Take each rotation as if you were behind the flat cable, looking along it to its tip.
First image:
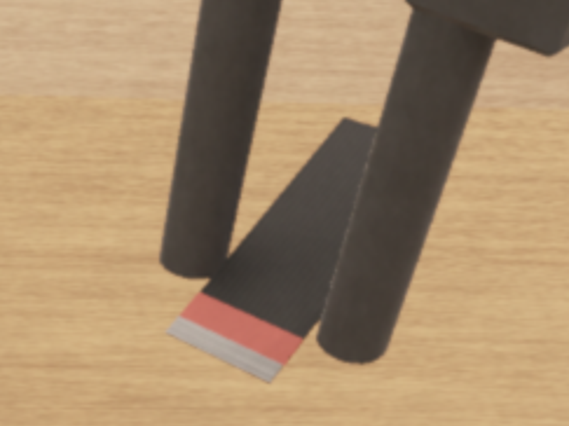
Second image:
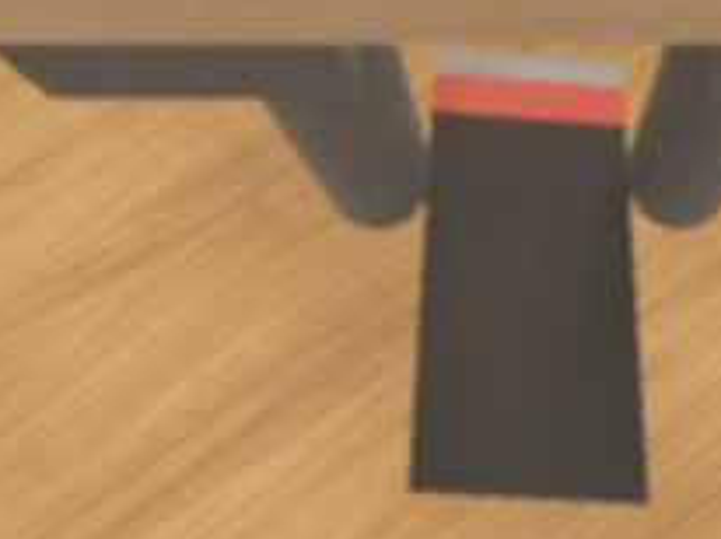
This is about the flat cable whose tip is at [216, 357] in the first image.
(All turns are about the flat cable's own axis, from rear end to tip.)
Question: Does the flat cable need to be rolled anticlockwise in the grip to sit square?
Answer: yes
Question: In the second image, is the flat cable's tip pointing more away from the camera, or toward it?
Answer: away
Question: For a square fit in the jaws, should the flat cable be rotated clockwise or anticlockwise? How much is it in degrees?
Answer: anticlockwise, 7°
